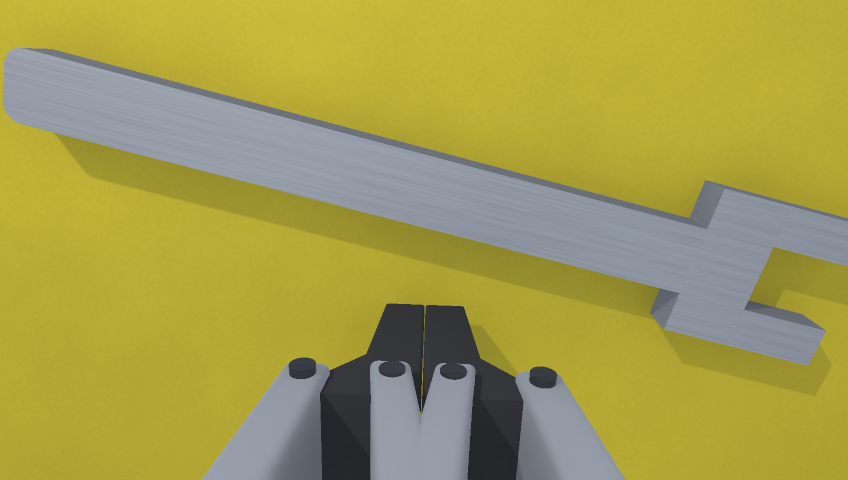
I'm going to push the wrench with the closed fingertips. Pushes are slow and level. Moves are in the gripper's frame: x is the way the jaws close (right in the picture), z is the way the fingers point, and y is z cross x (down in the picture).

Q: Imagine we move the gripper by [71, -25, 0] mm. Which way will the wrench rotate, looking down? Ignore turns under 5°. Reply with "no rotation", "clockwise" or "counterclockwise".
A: counterclockwise

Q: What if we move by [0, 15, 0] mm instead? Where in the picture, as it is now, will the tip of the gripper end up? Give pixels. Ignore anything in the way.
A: [421, 400]
